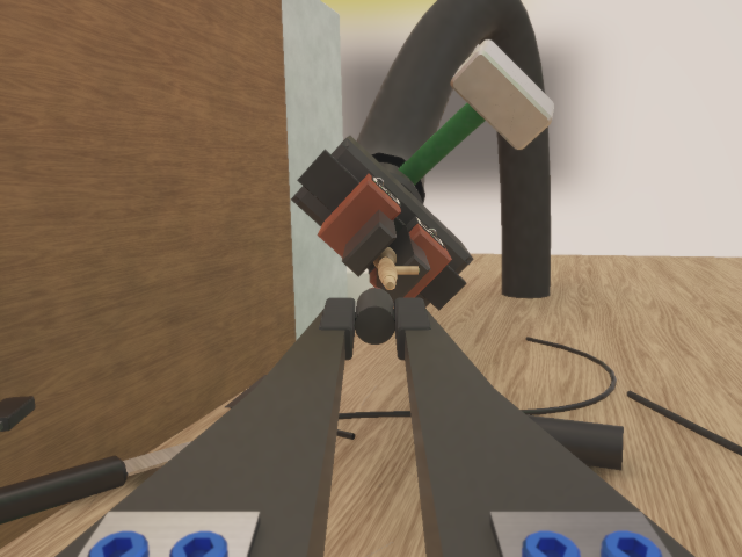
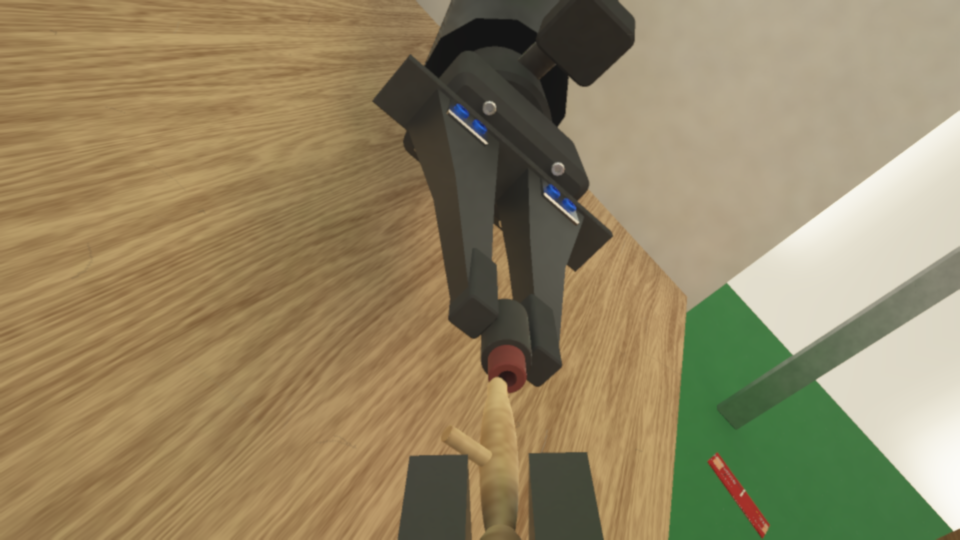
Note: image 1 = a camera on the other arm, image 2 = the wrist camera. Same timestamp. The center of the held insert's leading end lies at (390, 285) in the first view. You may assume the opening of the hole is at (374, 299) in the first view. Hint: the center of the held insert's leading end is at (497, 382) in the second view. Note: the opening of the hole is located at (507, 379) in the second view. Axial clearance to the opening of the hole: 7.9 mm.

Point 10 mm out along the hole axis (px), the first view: (374, 290)
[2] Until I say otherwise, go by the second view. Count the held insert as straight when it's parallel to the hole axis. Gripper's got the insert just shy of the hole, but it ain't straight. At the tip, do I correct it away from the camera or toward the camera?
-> Away
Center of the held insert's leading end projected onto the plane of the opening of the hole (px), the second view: (496, 359)
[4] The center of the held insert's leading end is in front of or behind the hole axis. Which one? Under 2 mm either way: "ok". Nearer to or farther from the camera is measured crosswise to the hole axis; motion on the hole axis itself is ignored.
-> In front
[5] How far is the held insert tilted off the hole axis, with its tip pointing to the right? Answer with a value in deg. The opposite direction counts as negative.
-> 0
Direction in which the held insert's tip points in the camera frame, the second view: [0.00, -0.47, 0.88]
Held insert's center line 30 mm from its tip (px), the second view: (499, 505)
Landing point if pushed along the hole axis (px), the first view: (390, 292)
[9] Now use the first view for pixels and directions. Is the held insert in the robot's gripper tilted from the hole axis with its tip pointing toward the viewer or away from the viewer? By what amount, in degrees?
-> Toward, 2°
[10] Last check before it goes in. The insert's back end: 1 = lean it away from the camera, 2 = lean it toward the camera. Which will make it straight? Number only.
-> 2
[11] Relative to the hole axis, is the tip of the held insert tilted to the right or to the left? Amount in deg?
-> Right, 1°
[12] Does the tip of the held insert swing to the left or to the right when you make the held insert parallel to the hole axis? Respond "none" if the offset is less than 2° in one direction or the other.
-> none
